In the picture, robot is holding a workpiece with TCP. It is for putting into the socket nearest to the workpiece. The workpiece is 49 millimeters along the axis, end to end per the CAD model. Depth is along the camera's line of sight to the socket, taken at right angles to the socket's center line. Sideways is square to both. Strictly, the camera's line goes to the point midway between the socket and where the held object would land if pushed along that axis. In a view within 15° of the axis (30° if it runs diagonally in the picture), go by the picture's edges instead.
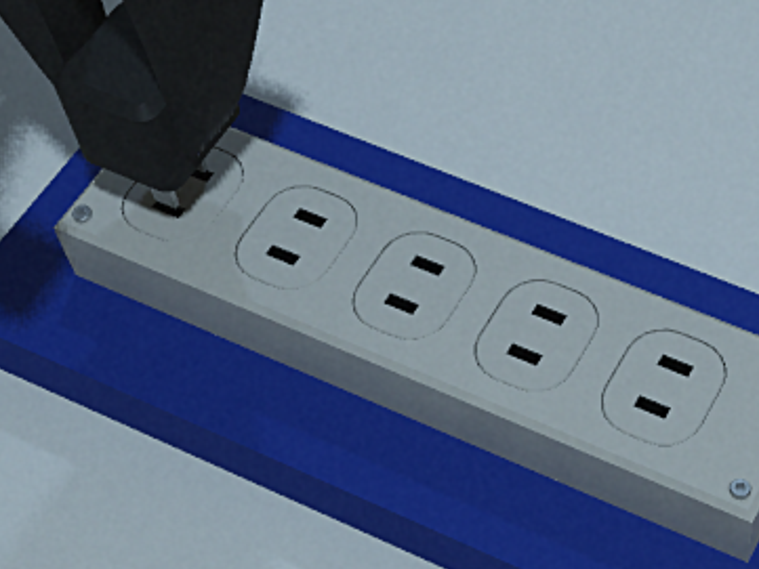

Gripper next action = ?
It's lined up and straight, so guide it straight in.
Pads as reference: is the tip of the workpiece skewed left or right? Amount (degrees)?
0°
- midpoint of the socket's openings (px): x=182, y=190
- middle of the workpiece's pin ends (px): x=181, y=185
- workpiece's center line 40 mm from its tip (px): x=143, y=77
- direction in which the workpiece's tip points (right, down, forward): [0.00, 0.54, 0.84]
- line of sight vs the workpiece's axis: 41°
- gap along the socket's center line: 2 mm
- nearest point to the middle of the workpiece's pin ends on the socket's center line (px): x=181, y=186
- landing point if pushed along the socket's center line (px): x=183, y=188
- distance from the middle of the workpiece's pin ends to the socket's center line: 0 mm
